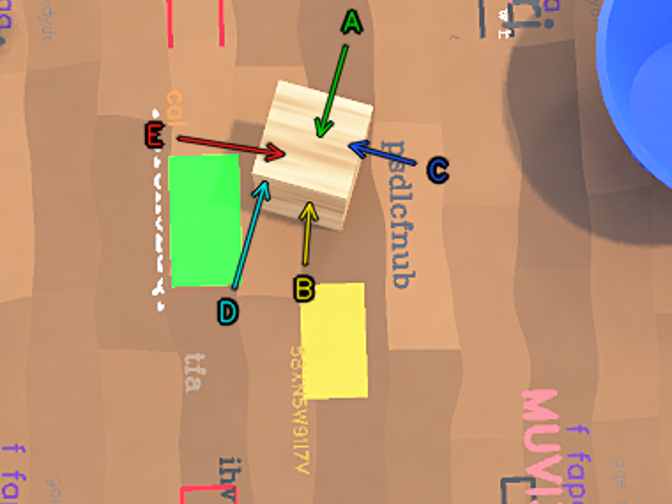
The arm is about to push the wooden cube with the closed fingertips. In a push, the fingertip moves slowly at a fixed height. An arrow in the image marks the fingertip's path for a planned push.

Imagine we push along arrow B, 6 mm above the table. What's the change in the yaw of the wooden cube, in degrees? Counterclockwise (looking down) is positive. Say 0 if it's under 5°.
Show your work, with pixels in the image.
The push goes from (305, 263) to (309, 204).
In the image, it goes mostly up.
The center of mass is at (312, 160). Projected to the push's height, it's at (311, 173).
The push's line passes through the center of mass.
Pushing up, through the center of mass, slides it with almost no turn.
Answer: 0
